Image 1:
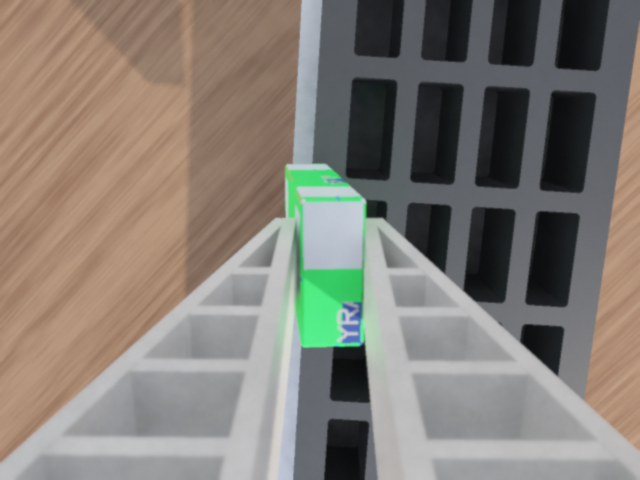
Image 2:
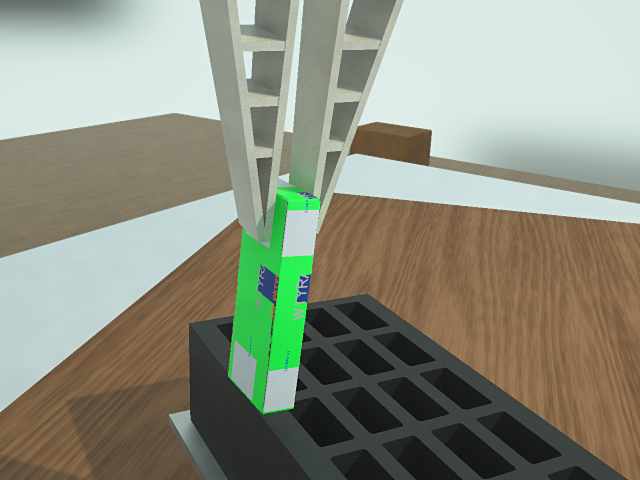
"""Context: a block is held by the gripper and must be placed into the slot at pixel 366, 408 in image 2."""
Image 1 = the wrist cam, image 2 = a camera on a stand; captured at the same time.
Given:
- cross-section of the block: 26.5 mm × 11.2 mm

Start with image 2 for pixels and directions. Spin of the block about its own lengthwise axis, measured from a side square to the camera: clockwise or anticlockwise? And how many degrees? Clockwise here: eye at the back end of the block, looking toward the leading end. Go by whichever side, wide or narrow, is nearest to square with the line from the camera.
anticlockwise, 29°
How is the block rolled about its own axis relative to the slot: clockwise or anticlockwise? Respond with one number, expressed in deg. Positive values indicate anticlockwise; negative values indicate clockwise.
+3
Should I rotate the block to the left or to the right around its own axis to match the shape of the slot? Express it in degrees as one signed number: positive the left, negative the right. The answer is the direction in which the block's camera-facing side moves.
+3
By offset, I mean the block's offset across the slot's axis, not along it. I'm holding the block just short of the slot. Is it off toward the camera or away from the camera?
It's off toward the camera.
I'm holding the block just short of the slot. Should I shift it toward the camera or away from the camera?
I should shift it away from the camera.
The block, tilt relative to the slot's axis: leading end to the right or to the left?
left
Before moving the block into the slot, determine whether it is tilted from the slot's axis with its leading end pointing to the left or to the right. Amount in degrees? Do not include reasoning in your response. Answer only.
left, 5°
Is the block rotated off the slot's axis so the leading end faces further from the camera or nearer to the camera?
nearer
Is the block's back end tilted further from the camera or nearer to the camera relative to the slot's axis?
further
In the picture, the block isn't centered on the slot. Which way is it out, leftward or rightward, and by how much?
Leftward, 35.4 mm
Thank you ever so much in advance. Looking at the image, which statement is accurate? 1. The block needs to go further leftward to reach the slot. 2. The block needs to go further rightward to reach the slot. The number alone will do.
2
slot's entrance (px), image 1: (425, 251)
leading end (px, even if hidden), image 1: (306, 213)
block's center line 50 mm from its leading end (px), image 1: (323, 252)
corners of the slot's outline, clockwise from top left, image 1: (407, 202), (452, 205), (442, 299), (399, 297)
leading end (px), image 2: (259, 392)
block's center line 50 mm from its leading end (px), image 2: (276, 245)
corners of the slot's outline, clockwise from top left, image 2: (330, 393), (361, 386), (404, 425), (371, 434)
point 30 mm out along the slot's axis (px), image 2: (371, 327)
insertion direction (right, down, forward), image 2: [-0.04, 0.95, 0.32]
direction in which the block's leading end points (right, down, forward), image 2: [-0.13, 0.95, 0.28]
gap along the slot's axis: 0.85 cm
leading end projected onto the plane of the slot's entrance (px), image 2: (259, 415)
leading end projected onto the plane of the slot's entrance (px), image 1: (307, 208)
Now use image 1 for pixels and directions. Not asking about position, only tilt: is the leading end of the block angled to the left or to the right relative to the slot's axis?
left
